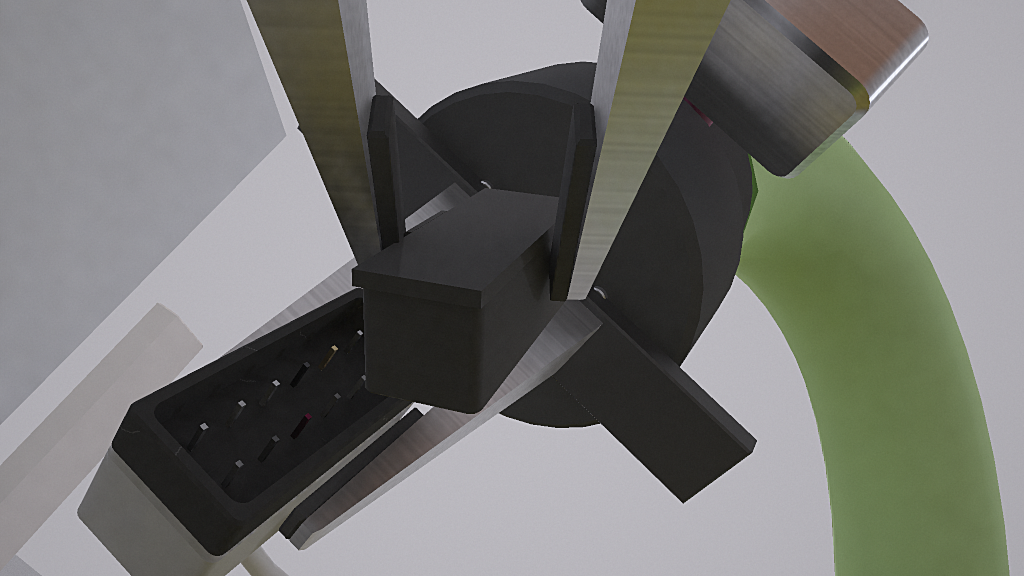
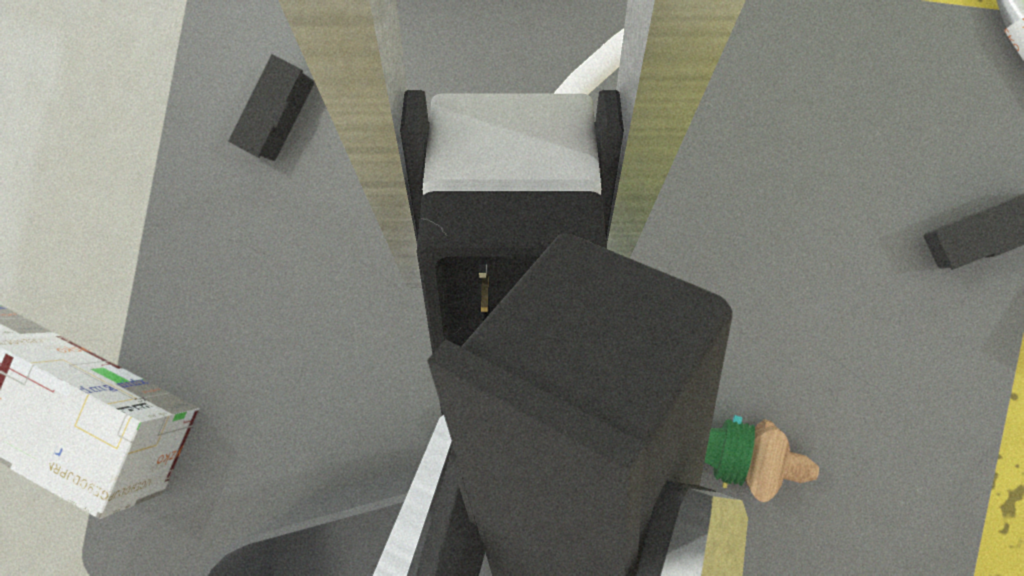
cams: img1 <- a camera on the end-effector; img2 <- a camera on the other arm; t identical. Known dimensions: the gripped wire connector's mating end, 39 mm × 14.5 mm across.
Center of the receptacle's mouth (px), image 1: (312, 382)
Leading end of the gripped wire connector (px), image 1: (480, 337)
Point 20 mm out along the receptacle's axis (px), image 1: (383, 281)
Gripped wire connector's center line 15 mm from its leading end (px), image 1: (483, 231)
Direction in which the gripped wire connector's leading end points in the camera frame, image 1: [-0.04, 0.93, 0.36]
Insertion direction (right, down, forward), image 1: [-0.55, 0.65, 0.52]
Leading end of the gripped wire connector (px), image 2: (635, 406)
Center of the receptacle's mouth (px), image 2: (511, 364)
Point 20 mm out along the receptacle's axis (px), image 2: (511, 534)
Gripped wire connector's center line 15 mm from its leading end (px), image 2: (544, 541)
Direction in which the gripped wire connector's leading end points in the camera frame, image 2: [0.57, -0.65, 0.50]
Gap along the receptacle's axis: 13.4 mm
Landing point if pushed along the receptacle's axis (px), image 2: (622, 289)
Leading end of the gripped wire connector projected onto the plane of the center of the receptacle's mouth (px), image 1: (431, 395)
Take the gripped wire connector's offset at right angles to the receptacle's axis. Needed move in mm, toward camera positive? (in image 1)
12.1 mm
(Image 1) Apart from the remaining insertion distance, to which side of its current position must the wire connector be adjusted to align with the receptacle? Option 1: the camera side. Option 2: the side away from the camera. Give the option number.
1
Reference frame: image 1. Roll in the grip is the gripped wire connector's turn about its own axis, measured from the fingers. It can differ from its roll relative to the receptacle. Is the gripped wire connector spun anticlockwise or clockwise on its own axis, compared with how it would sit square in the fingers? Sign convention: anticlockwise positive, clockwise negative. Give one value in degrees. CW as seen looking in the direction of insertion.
-21
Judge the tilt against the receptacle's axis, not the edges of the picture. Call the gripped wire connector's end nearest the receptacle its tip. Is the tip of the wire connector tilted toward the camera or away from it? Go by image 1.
toward
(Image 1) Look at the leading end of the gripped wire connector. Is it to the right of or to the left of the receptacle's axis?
Right
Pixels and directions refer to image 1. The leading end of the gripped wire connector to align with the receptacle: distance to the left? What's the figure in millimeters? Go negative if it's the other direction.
13.9
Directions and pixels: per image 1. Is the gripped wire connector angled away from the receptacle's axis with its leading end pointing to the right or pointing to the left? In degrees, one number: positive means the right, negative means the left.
34
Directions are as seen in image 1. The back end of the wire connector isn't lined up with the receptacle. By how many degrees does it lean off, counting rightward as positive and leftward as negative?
-34°
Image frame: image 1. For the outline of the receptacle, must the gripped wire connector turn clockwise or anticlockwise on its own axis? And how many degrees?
Clockwise, 7 degrees
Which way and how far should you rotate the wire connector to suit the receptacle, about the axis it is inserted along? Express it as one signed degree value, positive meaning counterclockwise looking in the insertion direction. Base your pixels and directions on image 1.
-7°
